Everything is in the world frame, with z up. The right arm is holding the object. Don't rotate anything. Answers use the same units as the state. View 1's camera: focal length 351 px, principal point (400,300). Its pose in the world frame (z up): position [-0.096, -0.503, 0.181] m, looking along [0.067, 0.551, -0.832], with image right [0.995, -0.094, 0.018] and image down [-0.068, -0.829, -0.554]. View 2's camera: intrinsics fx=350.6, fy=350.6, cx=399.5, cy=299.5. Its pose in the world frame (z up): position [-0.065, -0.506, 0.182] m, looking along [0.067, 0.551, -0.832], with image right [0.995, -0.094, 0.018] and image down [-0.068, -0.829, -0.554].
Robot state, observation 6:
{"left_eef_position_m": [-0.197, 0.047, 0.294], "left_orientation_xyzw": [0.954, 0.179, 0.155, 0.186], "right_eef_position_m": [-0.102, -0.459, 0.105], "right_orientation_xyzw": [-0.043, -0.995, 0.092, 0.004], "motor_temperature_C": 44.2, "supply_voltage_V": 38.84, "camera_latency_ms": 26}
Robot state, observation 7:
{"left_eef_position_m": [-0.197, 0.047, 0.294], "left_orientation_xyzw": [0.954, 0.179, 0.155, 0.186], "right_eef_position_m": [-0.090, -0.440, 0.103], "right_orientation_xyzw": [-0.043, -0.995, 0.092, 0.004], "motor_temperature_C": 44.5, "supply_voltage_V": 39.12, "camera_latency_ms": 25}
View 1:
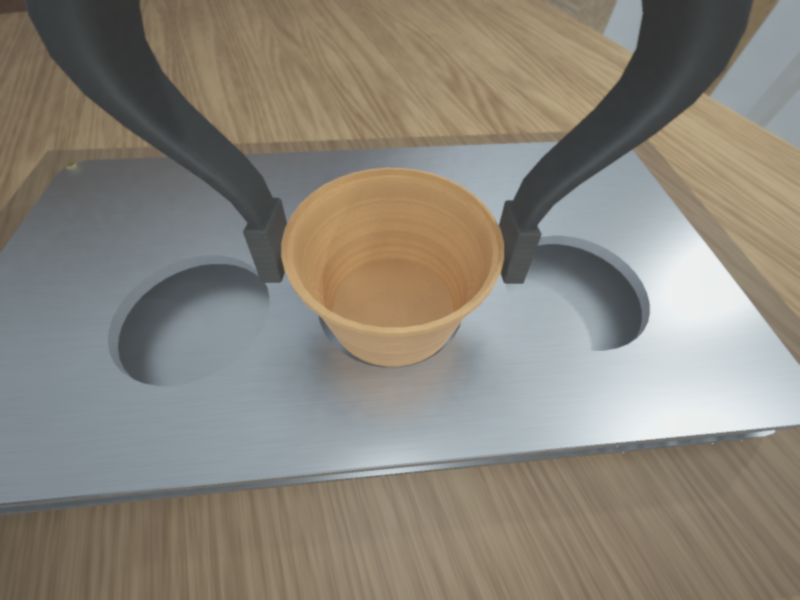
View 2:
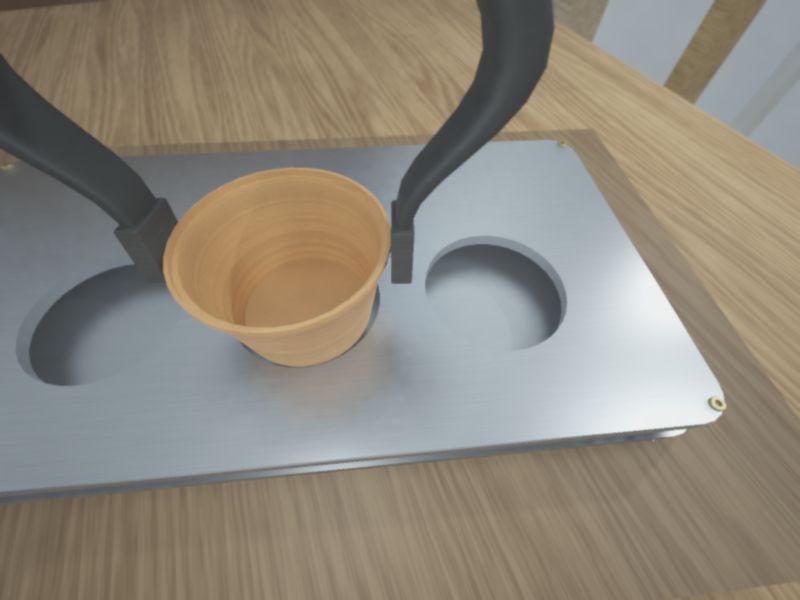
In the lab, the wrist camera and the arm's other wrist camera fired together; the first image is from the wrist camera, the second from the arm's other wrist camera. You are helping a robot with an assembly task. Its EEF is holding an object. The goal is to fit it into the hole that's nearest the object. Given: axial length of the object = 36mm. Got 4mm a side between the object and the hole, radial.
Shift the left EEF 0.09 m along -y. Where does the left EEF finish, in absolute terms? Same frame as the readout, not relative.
[-0.197, -0.043, 0.294]
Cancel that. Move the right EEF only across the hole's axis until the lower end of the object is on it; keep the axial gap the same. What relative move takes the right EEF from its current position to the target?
[-0.001, 0.004, 0.000]
